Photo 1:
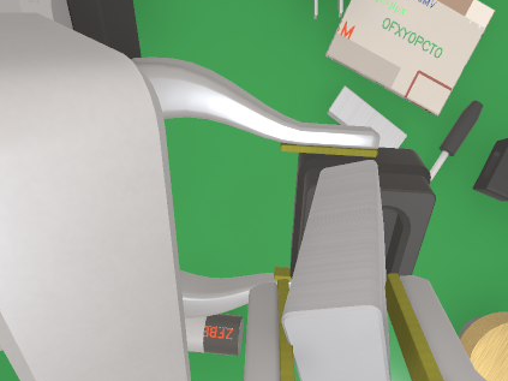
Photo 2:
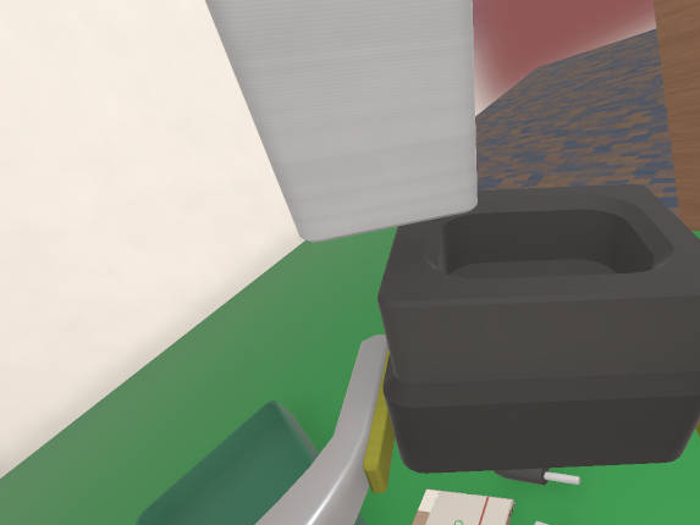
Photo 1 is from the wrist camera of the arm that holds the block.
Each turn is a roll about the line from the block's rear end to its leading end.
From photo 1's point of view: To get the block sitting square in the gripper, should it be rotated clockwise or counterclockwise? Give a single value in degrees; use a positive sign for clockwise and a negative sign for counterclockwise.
12
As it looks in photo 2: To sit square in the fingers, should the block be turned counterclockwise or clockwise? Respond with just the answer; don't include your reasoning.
clockwise
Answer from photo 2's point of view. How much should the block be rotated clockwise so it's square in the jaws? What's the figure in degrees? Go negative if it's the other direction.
12
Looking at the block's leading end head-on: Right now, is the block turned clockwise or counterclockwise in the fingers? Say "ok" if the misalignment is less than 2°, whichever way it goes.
clockwise
